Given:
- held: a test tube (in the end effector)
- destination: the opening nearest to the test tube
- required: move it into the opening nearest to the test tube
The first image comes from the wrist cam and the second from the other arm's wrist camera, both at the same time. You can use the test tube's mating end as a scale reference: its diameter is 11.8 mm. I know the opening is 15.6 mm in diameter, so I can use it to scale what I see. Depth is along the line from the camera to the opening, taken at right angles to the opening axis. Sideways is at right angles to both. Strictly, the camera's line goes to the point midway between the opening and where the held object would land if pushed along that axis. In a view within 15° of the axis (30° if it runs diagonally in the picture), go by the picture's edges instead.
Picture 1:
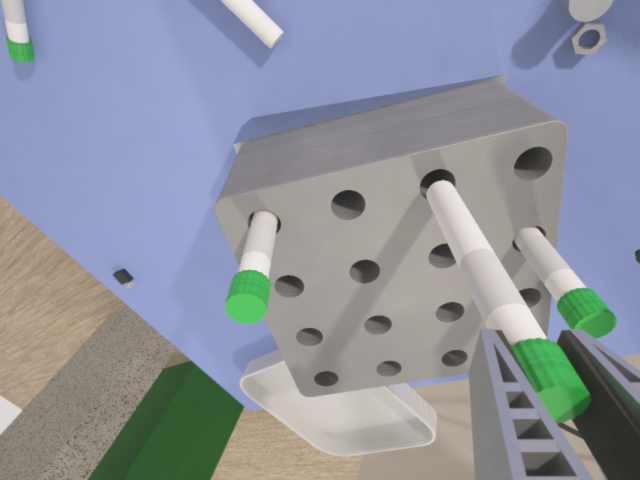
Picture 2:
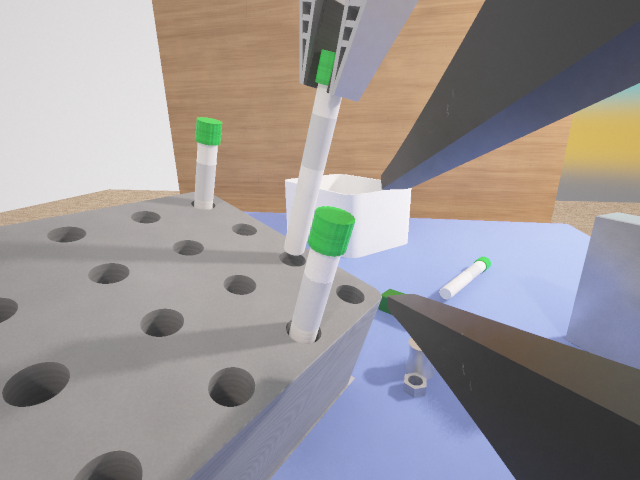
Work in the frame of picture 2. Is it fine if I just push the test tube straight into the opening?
Yes. It's lined up and straight, so guide it straight in.
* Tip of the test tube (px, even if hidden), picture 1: (439, 192)
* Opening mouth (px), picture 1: (437, 185)
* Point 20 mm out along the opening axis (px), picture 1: (449, 208)
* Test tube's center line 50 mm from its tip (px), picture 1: (478, 264)
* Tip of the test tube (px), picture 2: (293, 250)
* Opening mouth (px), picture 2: (292, 258)
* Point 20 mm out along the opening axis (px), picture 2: (299, 228)
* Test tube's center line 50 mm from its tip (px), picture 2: (313, 165)
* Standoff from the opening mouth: 5.7 mm
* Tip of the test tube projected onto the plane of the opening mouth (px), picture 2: (291, 258)
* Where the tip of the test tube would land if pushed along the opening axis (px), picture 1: (436, 186)
